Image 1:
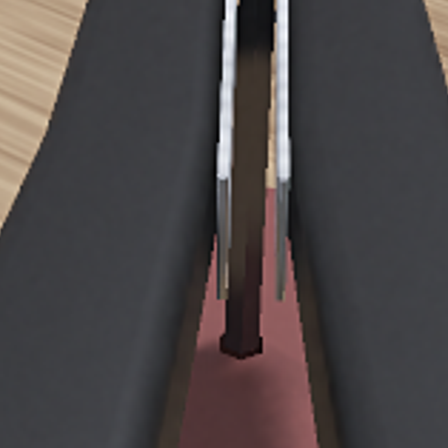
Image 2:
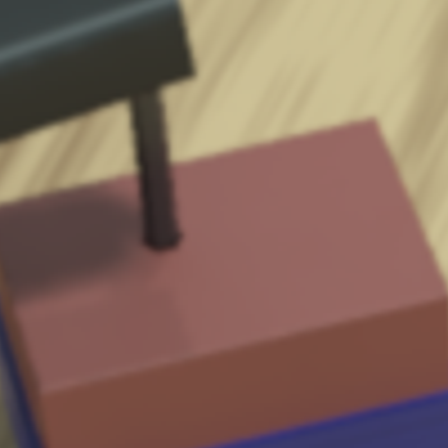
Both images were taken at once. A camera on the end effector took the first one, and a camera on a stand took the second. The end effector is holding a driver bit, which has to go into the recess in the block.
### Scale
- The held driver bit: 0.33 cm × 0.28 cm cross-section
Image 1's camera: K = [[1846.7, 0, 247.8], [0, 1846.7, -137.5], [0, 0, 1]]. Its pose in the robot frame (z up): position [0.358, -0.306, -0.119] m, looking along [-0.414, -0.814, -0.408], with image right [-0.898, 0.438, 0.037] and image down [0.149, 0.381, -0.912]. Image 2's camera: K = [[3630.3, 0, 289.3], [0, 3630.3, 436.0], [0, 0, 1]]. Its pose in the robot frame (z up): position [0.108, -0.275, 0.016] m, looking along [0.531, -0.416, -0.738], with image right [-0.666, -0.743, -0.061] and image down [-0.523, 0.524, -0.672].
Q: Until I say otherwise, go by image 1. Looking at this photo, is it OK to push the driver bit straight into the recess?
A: Yes. It's lined up and straight, so guide it straight in.
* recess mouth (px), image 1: (241, 344)
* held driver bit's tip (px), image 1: (241, 342)
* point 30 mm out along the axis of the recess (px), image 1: (255, 23)
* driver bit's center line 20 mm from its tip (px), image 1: (250, 134)
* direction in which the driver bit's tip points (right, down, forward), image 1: [-0.04, 0.91, 0.41]
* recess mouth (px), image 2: (162, 238)
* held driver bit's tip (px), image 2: (162, 237)
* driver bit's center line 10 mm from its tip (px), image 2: (152, 157)
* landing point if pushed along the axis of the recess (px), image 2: (162, 238)
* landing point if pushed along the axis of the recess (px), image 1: (241, 344)
